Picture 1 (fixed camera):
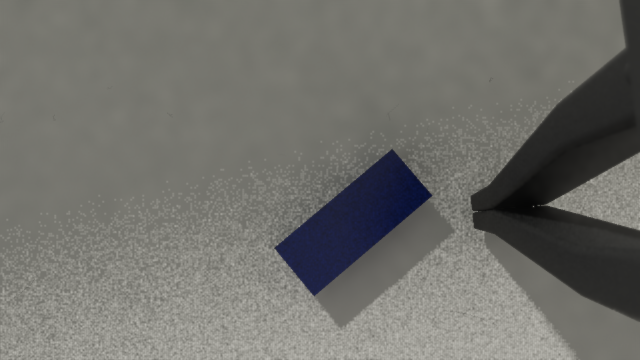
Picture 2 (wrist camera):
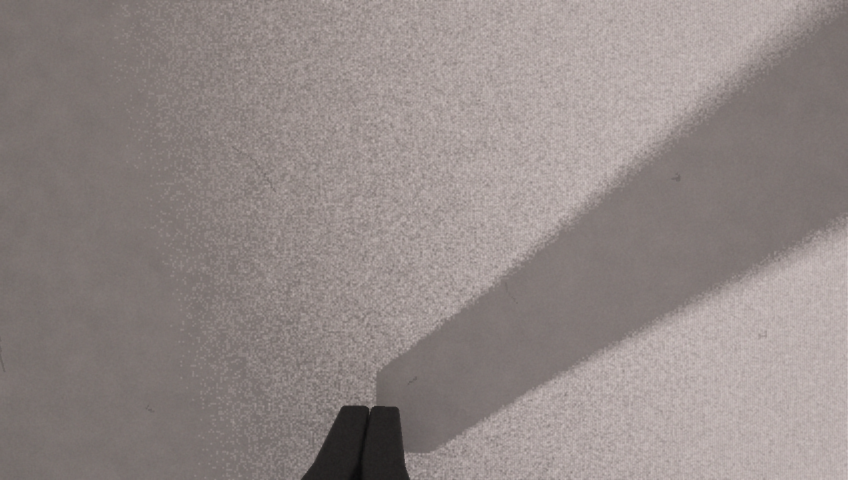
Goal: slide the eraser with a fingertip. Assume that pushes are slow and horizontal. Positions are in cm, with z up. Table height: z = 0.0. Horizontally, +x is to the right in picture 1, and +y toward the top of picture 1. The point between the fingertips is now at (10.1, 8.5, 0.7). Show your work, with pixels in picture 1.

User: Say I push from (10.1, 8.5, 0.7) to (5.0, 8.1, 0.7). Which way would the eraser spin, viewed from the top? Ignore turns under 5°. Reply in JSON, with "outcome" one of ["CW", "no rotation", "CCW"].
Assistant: Center of mass: (352, 222)
Path: (498, 209) to (361, 221)
The line of the push goes through the center of mass.
The fingertip meets that side 55° from head-on, so it slides along it, and the force ends up right of the center of mass.
That turns it counterclockwise.
Answer: {"outcome": "CCW"}
